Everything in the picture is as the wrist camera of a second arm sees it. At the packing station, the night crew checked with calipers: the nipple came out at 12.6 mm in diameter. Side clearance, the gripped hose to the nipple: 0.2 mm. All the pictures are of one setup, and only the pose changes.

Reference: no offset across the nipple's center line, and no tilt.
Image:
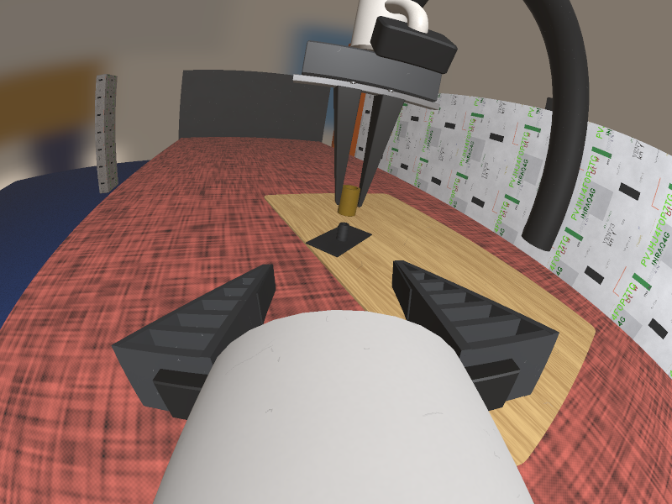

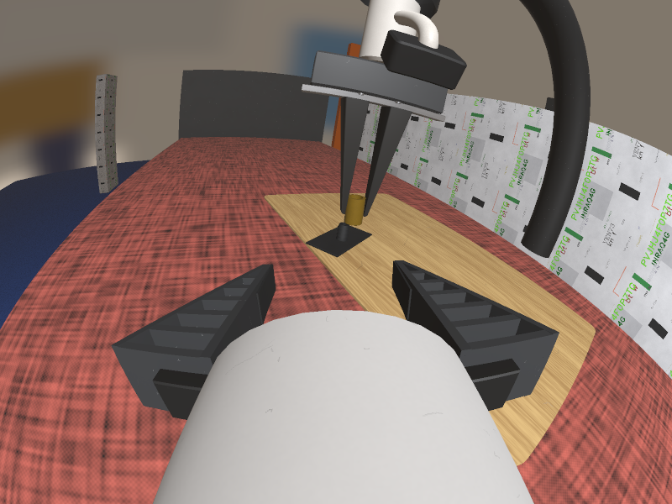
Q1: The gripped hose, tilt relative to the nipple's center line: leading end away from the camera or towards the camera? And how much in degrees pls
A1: Away, 1°
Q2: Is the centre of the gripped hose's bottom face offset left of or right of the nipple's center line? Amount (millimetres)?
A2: Right, 8 mm
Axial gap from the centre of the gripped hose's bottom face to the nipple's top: 3 mm

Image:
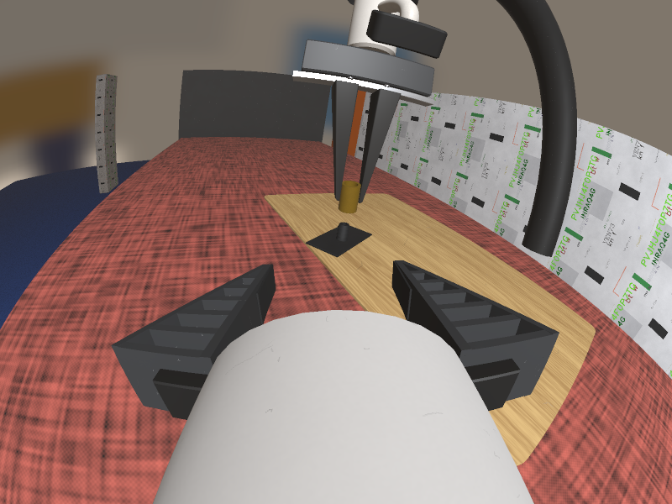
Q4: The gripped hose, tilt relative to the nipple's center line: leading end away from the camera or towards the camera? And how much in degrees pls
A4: Away, 7°
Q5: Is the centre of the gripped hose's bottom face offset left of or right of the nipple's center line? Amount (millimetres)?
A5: 0 mm
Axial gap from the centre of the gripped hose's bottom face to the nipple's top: 17 mm

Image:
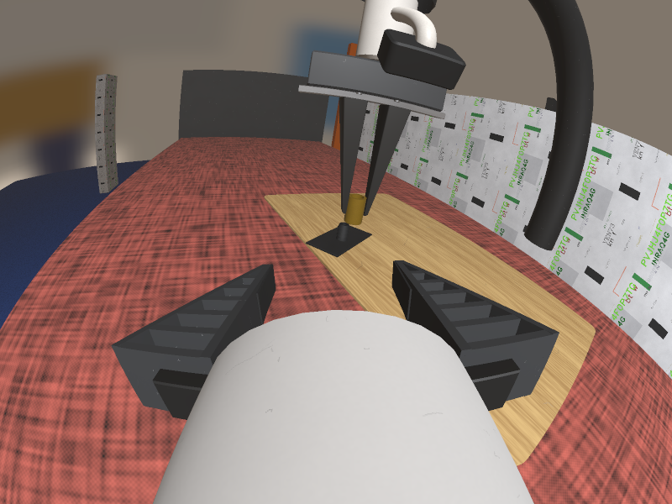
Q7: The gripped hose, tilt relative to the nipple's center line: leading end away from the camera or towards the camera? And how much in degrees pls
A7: Away, 2°
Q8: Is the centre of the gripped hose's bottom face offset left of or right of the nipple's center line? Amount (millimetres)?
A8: Right, 8 mm
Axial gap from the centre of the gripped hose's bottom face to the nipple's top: 4 mm

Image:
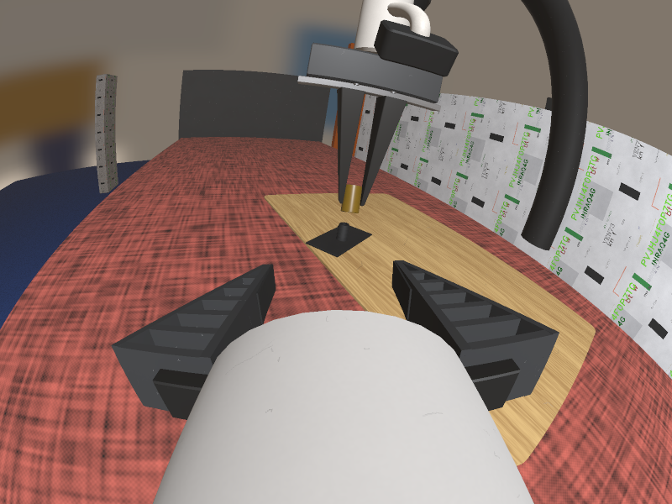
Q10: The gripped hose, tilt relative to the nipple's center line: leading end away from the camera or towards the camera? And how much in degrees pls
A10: Towards, 20°
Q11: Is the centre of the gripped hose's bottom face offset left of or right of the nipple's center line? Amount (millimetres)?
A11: Right, 3 mm
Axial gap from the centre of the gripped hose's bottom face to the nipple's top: 12 mm

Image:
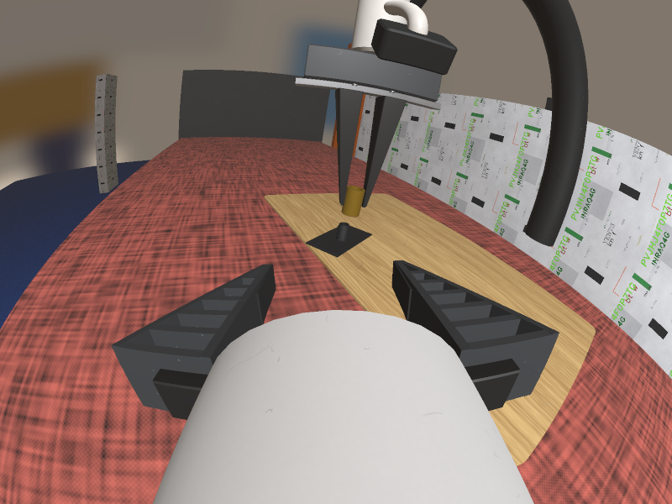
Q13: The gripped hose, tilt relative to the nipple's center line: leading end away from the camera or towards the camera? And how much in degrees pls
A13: 0°
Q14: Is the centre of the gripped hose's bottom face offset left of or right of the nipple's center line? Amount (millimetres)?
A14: Right, 4 mm
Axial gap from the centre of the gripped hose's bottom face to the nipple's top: 11 mm

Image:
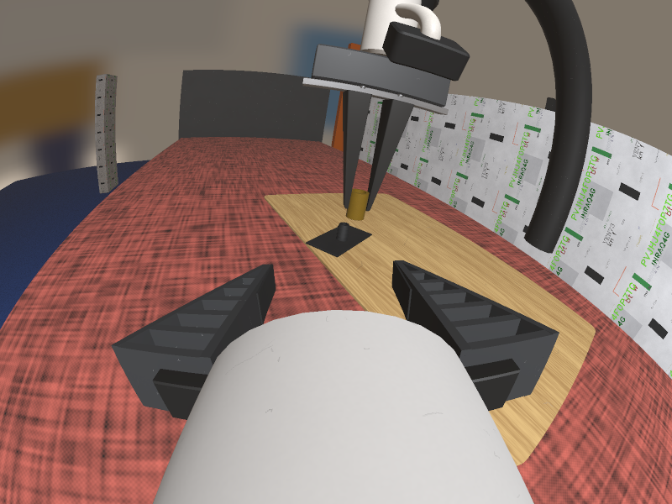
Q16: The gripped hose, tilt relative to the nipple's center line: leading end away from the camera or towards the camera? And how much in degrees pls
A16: 0°
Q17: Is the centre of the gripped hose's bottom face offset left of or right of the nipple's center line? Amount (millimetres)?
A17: Right, 9 mm
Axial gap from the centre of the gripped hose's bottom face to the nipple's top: 9 mm
